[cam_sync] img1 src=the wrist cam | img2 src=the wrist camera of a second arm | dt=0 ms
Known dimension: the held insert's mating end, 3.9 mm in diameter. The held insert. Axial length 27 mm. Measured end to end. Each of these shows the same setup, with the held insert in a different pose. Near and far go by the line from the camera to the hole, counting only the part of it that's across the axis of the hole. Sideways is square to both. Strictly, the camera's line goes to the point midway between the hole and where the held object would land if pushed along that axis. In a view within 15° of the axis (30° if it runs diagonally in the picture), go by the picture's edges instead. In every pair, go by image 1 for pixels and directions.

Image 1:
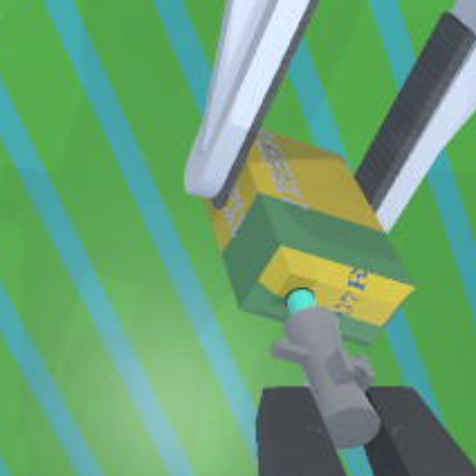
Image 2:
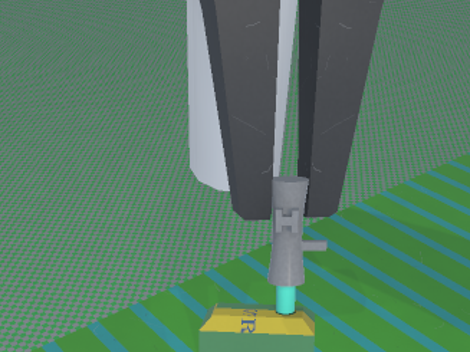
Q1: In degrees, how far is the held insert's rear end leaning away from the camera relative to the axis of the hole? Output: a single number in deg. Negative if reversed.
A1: 0
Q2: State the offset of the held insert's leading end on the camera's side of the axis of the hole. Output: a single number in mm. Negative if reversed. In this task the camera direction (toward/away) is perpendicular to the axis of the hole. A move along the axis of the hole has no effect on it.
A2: 0
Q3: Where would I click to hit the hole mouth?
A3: (299, 298)
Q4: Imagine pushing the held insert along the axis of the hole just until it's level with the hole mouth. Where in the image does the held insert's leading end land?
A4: (299, 299)

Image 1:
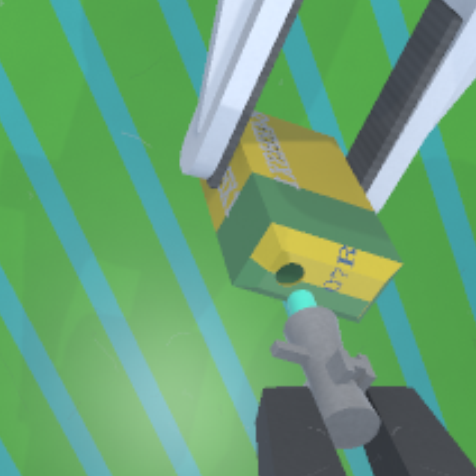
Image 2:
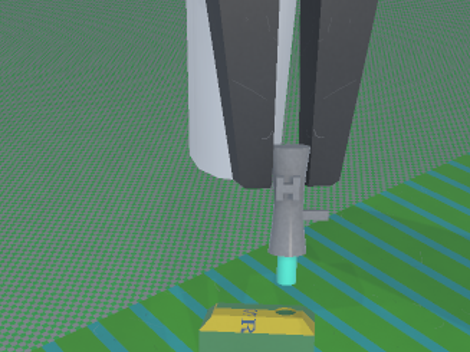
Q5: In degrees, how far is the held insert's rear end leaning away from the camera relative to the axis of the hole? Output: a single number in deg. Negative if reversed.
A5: 0
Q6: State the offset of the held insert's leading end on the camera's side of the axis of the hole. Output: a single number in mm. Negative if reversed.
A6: 0
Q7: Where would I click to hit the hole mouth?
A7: (290, 274)
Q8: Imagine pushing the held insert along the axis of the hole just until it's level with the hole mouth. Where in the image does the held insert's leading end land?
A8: (290, 274)

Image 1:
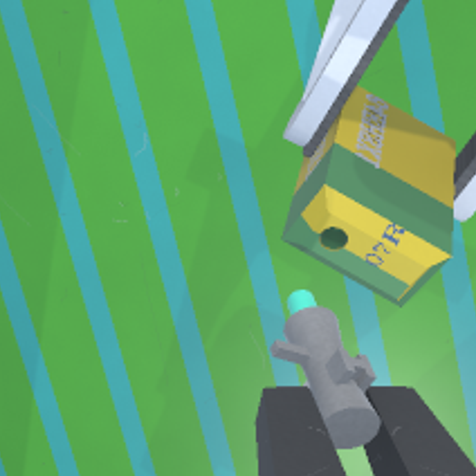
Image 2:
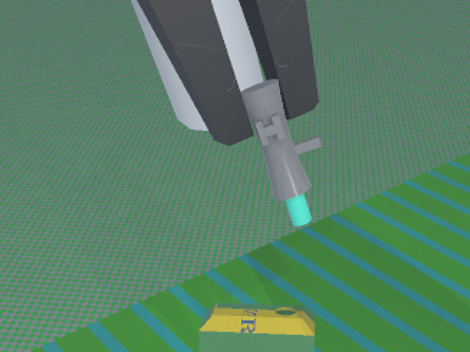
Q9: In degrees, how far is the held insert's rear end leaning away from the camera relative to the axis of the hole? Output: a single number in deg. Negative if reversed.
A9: 1
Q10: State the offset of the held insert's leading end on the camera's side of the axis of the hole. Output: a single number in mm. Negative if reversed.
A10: 0
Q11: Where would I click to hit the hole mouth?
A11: (333, 238)
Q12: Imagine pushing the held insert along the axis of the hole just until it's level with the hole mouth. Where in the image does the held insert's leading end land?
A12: (314, 234)
